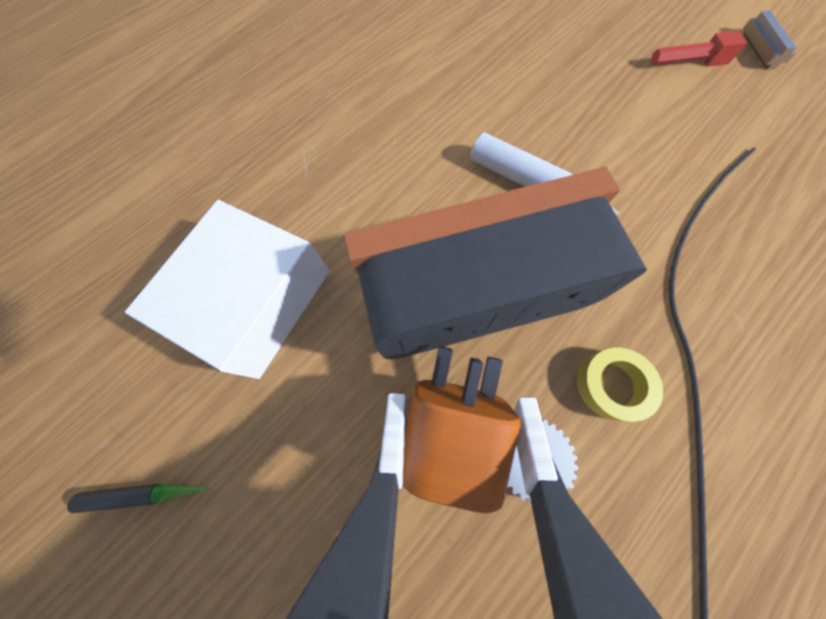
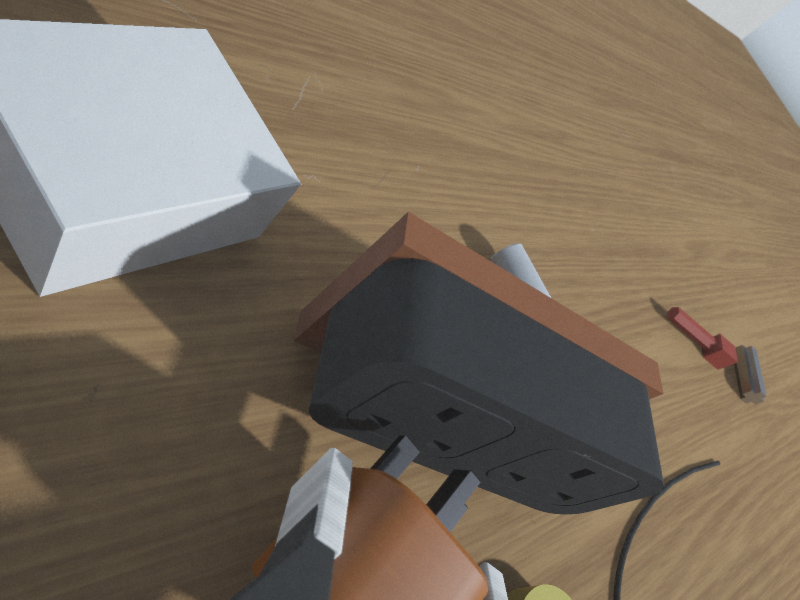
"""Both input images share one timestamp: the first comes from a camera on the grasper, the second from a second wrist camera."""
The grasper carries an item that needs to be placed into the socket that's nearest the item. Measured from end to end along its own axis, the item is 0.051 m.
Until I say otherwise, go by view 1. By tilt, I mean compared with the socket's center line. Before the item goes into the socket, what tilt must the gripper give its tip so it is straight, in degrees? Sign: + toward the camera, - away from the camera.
-17°
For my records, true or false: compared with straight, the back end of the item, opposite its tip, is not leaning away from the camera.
False
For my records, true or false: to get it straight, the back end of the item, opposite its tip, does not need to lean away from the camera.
True
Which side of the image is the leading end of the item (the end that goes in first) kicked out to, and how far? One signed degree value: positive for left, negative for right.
-30°
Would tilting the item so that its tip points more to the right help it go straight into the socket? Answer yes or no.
no
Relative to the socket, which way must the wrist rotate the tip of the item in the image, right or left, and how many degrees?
Left, 30 degrees
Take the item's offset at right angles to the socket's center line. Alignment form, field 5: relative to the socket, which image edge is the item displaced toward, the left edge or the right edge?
Right edge
